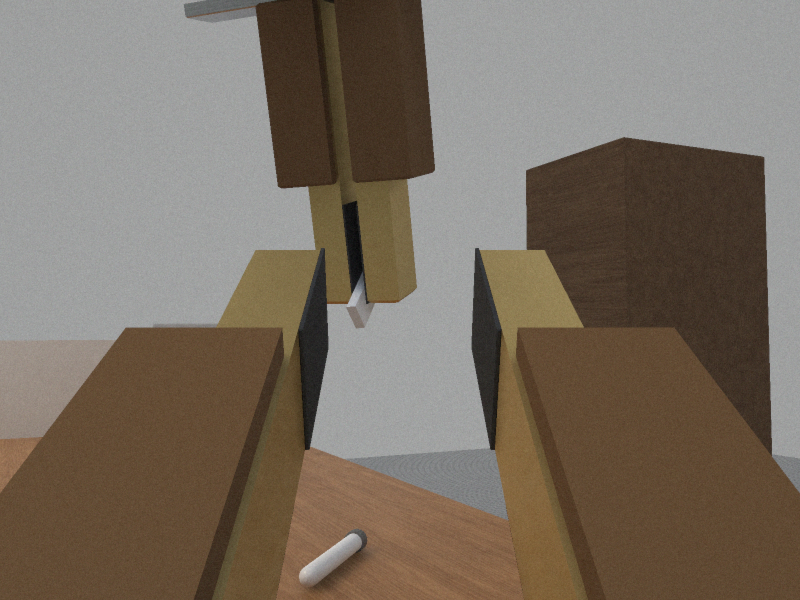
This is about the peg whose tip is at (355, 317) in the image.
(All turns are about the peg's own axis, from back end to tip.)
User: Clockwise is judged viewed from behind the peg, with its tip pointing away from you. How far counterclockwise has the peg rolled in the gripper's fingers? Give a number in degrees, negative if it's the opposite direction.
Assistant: -6

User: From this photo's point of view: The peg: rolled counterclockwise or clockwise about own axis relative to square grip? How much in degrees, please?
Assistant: 6° counterclockwise

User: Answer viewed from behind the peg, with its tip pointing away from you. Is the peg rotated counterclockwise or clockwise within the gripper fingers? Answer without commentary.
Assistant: Clockwise
